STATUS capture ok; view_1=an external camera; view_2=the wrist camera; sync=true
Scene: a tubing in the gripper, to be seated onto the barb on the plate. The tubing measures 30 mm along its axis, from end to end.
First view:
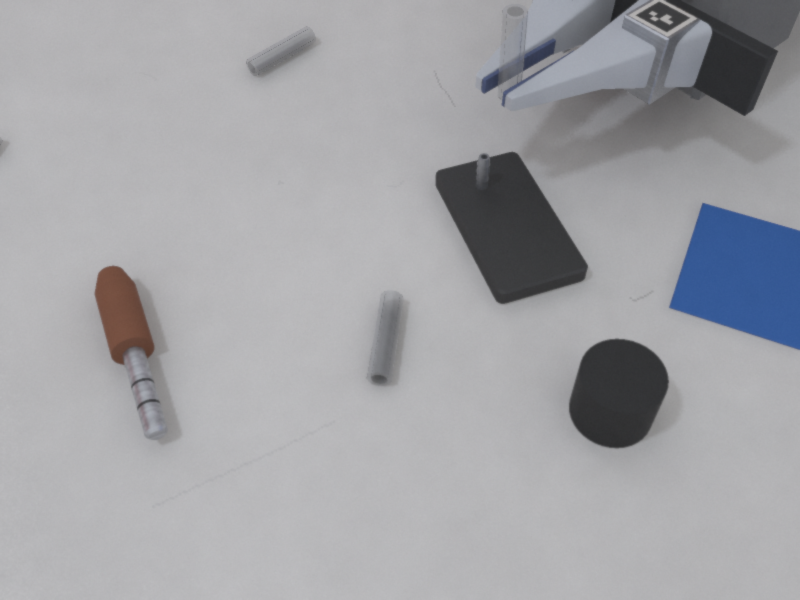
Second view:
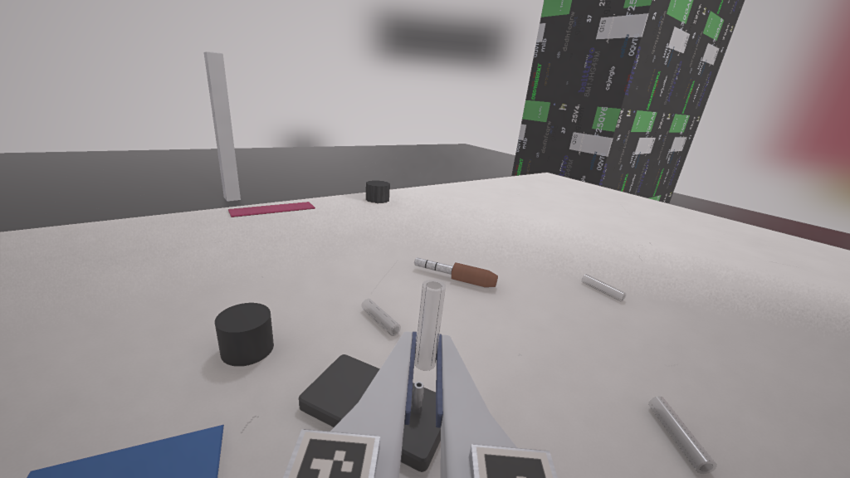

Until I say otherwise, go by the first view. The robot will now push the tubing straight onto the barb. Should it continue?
No. Move the tubing 5.8 mm to the left and 8.0 mm toward the viewer. Then slide it straight on.
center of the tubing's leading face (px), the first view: (509, 94)
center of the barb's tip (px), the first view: (484, 156)
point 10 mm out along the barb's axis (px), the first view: (486, 133)
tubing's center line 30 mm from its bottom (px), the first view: (515, 11)
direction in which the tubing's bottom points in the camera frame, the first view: [0.04, 0.59, 0.80]
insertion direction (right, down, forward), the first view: [0.01, 0.61, 0.79]
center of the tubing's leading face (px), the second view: (424, 363)
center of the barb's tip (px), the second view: (419, 384)
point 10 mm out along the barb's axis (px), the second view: (421, 364)
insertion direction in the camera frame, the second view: [-0.09, 0.92, 0.39]
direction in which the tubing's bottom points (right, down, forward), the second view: [-0.10, 0.93, 0.36]
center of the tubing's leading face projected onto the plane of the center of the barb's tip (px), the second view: (419, 406)
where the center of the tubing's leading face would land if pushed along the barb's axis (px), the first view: (503, 141)
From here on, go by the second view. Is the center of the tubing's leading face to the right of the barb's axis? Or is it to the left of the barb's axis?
right
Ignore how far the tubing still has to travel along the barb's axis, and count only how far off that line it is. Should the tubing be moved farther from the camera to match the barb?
Yes
